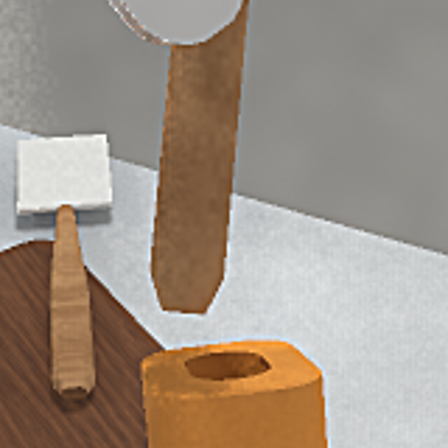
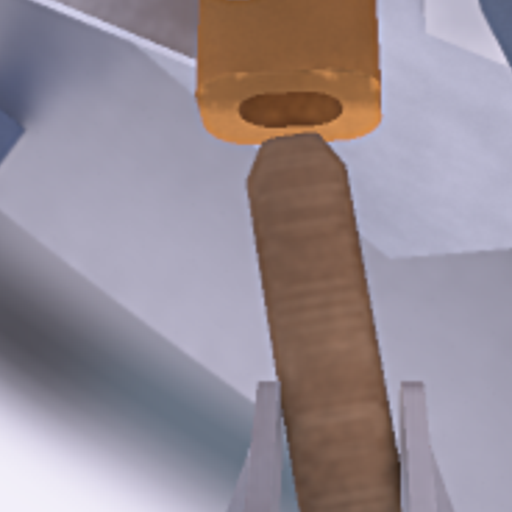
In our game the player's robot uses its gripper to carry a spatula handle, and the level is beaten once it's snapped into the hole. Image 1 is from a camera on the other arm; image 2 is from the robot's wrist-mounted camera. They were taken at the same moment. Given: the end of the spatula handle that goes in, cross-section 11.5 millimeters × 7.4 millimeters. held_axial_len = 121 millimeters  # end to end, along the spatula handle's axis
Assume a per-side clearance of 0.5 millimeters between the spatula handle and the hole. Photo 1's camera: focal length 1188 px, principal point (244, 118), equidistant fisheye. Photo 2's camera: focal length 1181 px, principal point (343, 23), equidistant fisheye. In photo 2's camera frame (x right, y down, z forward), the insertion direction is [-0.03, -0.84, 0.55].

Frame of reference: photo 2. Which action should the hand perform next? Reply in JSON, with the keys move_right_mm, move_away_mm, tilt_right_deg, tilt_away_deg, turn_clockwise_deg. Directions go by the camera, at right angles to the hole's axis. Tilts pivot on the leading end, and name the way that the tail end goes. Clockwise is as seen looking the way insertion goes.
{"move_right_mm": 0.0, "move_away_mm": 4.1, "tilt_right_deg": -8, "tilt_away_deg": -11, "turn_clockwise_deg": -2}
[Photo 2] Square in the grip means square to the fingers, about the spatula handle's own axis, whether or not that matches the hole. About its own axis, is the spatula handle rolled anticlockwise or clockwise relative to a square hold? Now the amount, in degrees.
1 degree clockwise
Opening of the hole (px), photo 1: (226, 365)
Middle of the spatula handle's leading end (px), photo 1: (183, 311)
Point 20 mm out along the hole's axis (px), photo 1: (211, 177)
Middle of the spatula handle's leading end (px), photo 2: (290, 140)
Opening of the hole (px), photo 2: (290, 110)
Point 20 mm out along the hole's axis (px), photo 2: (292, 267)
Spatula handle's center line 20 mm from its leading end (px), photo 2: (319, 313)
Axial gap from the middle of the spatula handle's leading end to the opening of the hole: 0.6 cm
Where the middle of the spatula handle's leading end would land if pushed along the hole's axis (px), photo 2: (290, 93)
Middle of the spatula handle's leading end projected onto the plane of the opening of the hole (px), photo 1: (188, 369)
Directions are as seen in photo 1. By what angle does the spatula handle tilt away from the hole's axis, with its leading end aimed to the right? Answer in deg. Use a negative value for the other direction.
-10
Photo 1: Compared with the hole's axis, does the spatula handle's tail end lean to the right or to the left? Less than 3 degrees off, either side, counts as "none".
Right
